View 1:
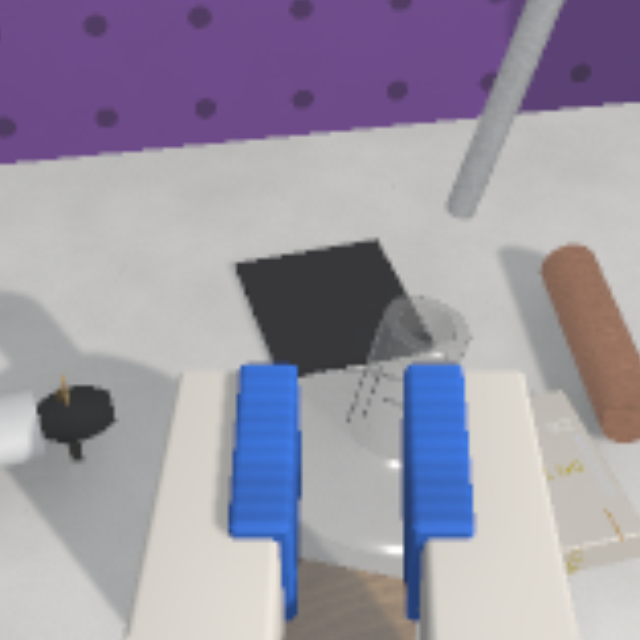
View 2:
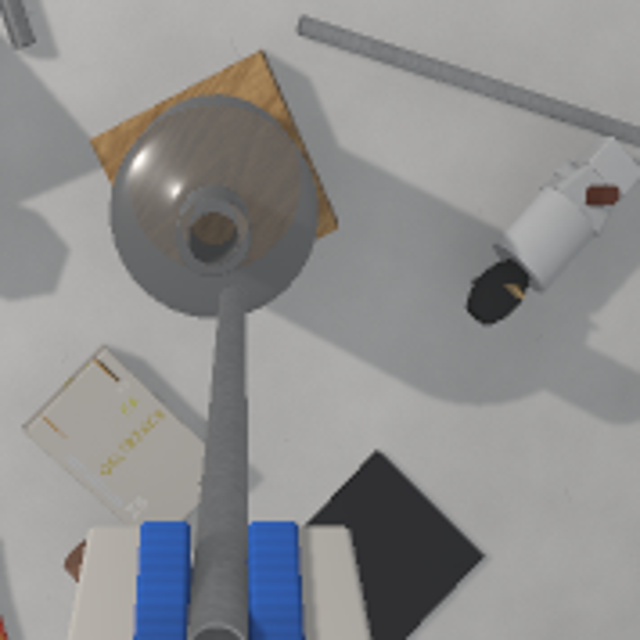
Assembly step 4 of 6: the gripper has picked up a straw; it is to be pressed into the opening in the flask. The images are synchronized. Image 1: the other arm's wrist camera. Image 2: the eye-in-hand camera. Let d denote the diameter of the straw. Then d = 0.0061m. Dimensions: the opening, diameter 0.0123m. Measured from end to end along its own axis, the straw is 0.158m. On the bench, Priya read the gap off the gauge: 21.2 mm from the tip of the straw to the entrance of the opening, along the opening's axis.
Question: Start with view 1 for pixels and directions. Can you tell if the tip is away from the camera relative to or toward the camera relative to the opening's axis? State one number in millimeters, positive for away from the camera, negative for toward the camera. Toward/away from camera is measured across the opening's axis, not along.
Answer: 11
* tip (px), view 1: (459,210)
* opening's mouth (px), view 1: (428,323)
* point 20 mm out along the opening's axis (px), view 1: (457,247)
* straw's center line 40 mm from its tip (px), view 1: (530,37)
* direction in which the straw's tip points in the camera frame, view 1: [-0.28, 0.73, 0.62]
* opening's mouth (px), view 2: (213,238)
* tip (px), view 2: (233,299)
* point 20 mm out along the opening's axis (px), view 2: (213,252)
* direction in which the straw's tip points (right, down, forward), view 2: [0.02, -0.38, 0.92]
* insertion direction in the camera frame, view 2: [0.00, -0.37, 0.93]
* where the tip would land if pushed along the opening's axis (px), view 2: (232,281)
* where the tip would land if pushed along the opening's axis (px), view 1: (429,290)
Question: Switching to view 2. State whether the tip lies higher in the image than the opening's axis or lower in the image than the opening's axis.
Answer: lower
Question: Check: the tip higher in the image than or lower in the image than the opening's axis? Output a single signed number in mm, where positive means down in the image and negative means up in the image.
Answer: 10
